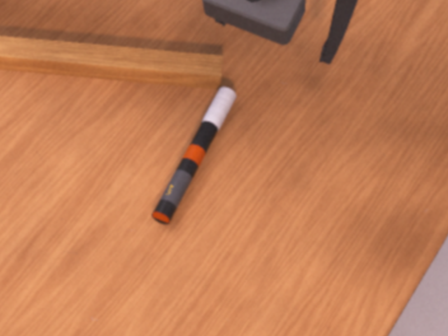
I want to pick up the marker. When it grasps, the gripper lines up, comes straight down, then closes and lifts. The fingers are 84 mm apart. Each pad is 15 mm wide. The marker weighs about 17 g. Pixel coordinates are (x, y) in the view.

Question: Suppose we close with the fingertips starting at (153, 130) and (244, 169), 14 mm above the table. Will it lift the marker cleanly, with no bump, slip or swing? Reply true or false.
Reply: false
